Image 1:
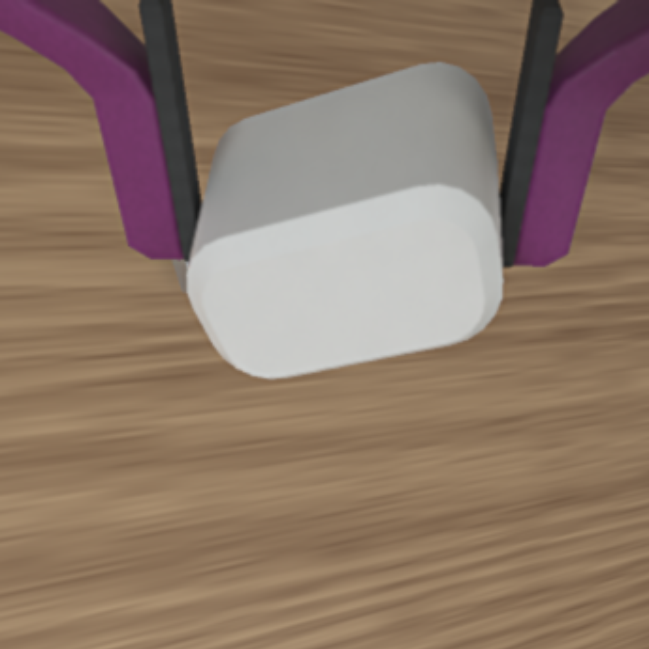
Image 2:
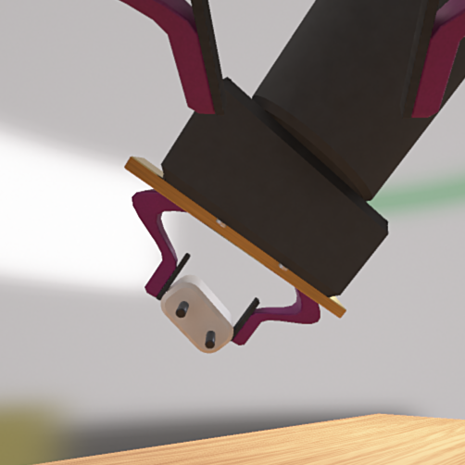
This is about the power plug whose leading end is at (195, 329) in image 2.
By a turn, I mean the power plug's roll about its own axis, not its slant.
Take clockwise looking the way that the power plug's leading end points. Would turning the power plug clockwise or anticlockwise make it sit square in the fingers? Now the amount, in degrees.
17° clockwise
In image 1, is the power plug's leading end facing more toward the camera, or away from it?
Away
